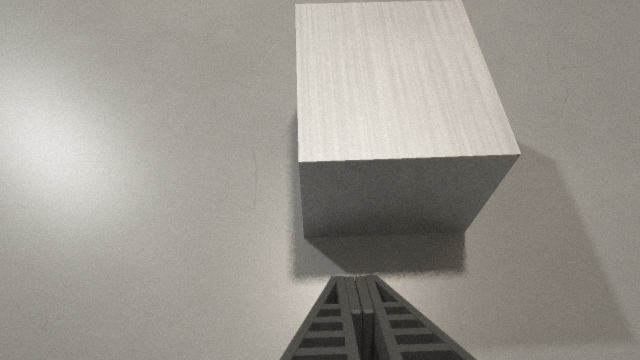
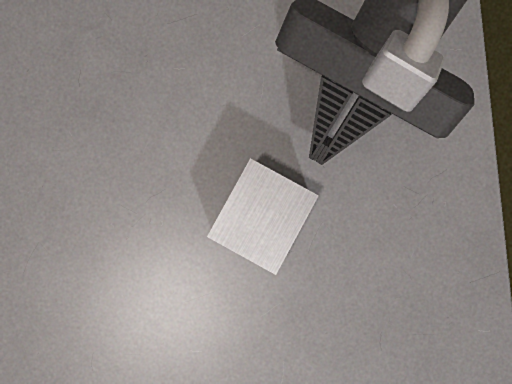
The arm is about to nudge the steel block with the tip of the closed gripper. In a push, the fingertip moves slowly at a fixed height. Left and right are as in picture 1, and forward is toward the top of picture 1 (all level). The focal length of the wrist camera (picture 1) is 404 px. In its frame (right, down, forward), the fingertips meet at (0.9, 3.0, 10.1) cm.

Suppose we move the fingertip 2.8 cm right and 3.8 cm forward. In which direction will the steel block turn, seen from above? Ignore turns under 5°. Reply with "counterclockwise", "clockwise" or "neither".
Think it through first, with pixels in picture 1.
The push goes from (354, 301) to (440, 174).
In picture 1, it goes mostly up.
The center of mass is at (381, 120).
The push's line passes right of the center of mass.
Pushing up, right of the center of mass, turns it counterclockwise.
Answer: counterclockwise

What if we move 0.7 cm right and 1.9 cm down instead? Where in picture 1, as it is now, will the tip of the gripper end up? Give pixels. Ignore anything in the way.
(371, 320)

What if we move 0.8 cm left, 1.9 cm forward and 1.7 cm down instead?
(321, 256)

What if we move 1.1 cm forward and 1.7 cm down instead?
(348, 280)

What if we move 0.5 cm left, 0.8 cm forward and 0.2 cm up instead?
(333, 267)

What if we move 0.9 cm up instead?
(357, 290)

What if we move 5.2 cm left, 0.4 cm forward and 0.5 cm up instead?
(141, 278)

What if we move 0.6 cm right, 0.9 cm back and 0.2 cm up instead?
(383, 339)

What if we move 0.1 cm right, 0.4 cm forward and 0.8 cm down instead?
(353, 293)
